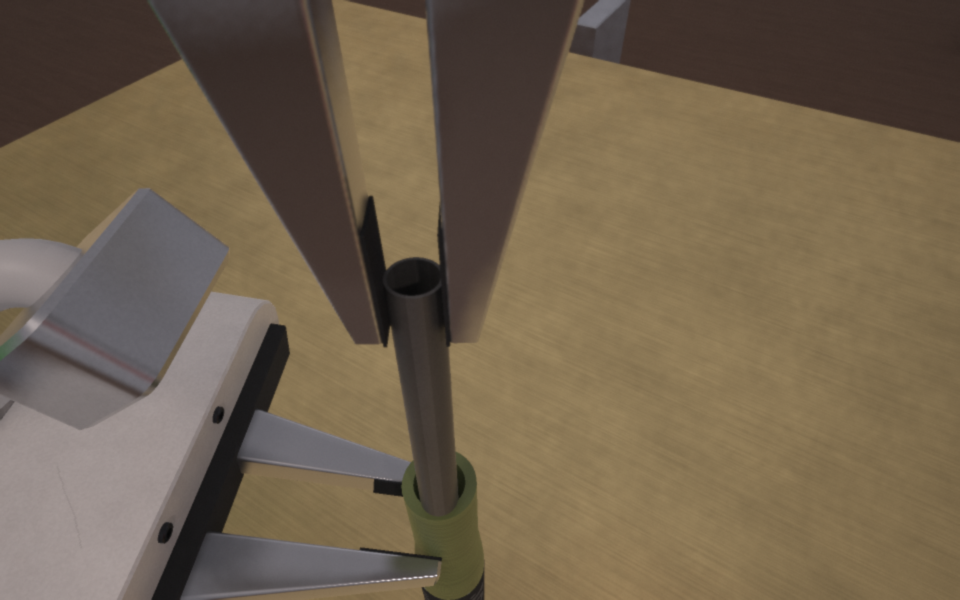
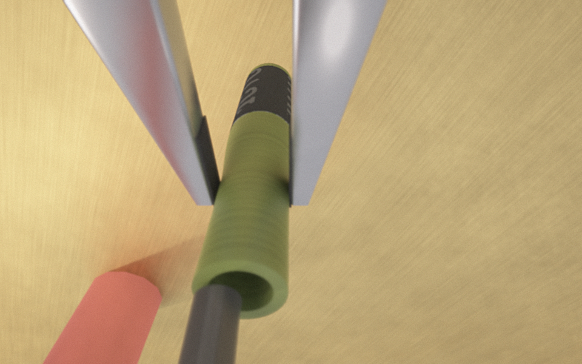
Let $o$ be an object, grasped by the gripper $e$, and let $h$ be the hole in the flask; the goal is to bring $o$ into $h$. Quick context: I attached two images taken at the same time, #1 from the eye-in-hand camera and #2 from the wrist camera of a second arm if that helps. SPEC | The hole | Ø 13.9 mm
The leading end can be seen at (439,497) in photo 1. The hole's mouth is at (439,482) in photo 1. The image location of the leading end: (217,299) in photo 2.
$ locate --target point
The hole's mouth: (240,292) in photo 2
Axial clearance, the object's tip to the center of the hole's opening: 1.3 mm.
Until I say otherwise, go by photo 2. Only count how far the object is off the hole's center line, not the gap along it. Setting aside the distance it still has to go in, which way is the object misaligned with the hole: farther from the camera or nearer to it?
Farther
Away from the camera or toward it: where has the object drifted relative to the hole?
Away from it
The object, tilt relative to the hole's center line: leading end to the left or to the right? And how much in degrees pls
2° left
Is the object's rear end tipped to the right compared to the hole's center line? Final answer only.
yes
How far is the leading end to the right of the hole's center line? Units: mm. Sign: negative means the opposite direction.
-4.3
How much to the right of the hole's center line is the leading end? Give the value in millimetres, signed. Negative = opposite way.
-4.3
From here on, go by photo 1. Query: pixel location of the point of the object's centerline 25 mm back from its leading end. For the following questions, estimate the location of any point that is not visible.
(433,447)
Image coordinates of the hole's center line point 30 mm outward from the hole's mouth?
(431,424)
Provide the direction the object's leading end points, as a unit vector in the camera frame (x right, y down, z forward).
[0.00, 0.71, 0.70]
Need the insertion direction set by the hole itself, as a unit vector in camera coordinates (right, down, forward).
[0.01, 0.69, 0.73]
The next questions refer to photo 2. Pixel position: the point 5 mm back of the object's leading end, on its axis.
(213,322)
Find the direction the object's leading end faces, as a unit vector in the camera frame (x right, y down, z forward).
[-0.04, -0.60, 0.80]
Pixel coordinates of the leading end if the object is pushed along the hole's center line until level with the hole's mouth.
(218,294)
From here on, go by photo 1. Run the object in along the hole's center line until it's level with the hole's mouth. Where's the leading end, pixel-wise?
(439,499)
